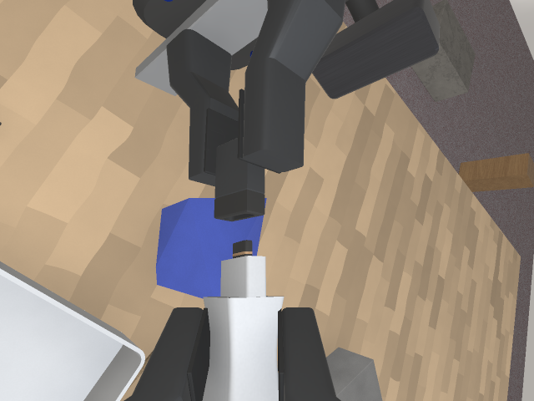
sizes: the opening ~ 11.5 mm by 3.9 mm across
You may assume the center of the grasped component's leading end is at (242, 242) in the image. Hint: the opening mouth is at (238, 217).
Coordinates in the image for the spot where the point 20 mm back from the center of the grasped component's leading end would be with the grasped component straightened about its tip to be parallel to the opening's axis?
(241, 306)
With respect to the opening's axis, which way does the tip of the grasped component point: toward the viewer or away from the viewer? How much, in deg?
Away, 0.3 degrees
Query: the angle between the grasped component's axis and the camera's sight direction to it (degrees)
82.3 degrees
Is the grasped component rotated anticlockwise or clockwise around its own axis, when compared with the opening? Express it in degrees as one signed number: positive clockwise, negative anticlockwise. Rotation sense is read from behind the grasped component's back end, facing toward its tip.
-16.2
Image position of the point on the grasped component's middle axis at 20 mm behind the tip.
(241, 306)
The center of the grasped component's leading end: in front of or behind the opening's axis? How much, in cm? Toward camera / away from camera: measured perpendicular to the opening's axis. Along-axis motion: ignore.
Behind, 0.9 cm
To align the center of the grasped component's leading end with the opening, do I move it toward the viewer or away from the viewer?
Toward
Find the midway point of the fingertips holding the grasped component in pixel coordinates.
(243, 329)
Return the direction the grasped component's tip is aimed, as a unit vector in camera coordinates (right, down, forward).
[-0.02, -0.97, 0.25]
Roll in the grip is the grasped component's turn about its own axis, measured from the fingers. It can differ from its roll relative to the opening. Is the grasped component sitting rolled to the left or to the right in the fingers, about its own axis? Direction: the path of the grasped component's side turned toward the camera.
Right
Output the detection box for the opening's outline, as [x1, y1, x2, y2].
[224, 213, 254, 220]
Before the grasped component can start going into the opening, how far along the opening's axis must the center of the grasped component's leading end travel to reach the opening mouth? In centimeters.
0.6 cm
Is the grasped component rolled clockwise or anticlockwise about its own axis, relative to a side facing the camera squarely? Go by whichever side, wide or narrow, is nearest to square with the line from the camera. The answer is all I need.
Clockwise
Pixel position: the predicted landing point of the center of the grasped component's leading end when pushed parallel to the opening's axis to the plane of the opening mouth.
(242, 222)
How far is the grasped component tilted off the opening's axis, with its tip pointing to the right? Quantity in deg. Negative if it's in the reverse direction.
-0.7
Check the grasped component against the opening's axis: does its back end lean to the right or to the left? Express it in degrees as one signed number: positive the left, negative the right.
-0.7
